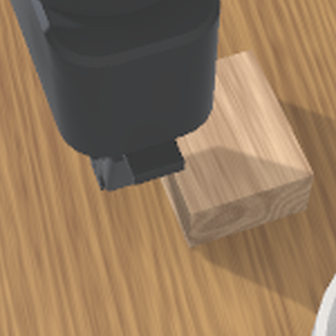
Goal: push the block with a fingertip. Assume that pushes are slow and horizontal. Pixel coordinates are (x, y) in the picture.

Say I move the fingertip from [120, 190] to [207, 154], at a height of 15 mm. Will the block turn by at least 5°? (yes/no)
no
